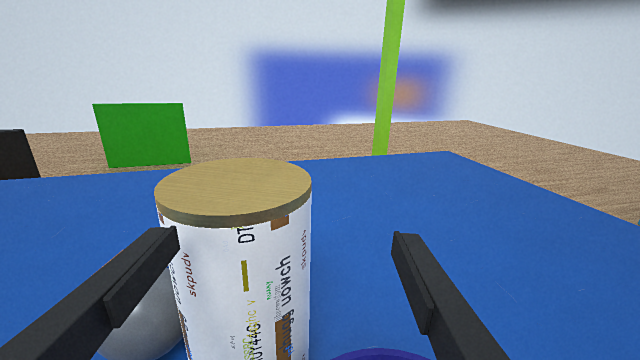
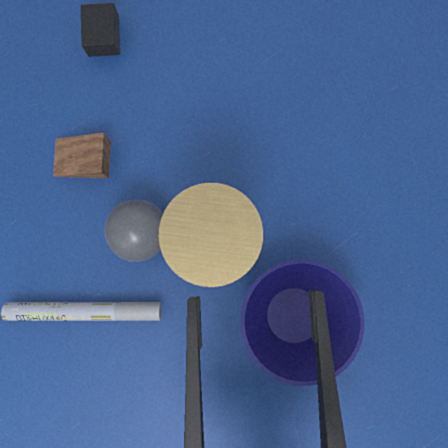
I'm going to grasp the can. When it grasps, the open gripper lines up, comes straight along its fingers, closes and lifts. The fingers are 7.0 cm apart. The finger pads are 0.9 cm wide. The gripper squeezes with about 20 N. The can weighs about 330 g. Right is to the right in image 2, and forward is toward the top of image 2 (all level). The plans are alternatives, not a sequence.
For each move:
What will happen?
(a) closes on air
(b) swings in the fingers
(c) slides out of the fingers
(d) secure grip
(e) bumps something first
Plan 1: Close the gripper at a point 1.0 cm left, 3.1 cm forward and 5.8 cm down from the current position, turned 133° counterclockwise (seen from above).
e
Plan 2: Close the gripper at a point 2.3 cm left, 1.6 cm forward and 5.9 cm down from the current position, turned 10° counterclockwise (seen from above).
c
